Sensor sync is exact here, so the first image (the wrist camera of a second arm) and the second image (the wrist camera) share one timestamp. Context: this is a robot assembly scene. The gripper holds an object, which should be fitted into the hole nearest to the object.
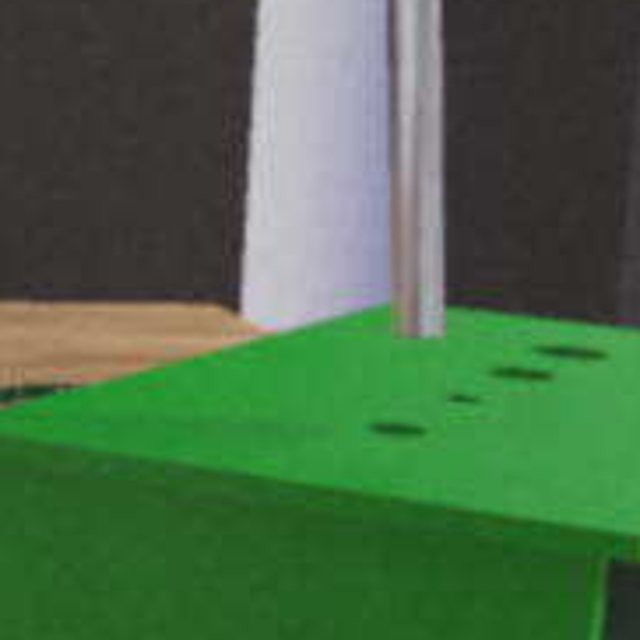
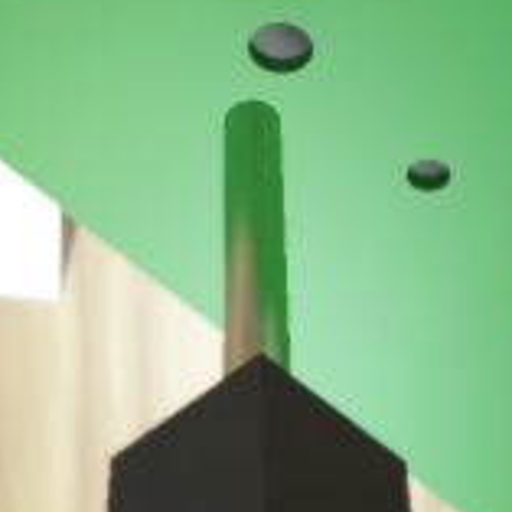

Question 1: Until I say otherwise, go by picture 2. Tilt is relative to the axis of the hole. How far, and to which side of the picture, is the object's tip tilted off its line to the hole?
4° to the left
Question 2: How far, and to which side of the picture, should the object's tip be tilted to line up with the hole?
4° to the right
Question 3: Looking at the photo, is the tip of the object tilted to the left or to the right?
To the left.
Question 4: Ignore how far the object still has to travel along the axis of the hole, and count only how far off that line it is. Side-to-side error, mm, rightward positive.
-1.8 mm
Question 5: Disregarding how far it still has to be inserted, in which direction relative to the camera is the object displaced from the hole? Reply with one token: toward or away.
away
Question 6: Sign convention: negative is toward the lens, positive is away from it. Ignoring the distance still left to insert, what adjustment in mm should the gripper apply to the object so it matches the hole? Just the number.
-0.7
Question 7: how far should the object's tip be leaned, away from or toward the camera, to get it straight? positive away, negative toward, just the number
-4°
